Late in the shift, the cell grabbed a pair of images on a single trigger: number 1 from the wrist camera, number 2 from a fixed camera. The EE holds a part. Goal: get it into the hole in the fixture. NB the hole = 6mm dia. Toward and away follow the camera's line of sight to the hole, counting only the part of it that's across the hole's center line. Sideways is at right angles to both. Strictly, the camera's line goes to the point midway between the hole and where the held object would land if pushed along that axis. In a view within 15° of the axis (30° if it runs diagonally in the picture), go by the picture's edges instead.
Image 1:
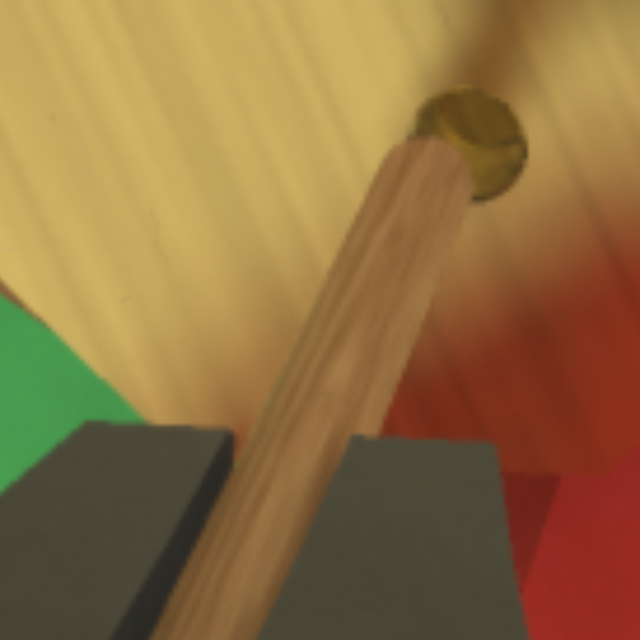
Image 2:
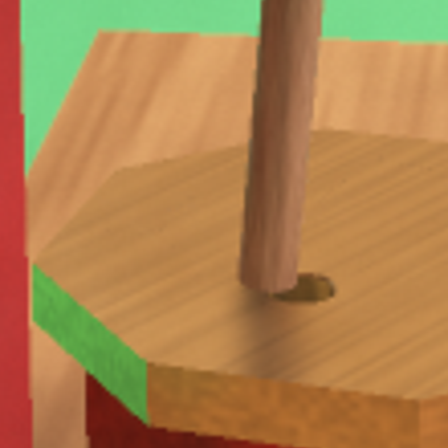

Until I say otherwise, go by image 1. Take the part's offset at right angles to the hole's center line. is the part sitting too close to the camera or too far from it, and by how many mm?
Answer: too far from the camera, 3 mm
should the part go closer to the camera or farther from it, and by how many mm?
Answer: closer to the camera, 3 mm
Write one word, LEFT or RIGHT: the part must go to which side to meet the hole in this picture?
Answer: RIGHT
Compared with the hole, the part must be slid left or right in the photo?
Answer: Right
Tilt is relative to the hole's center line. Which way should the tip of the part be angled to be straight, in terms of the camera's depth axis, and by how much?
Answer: Toward the camera, 4°
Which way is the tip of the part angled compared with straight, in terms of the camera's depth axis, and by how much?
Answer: Away from the camera, 4°
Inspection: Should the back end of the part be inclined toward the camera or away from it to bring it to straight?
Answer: The back end should be inclined 4° away from the camera.
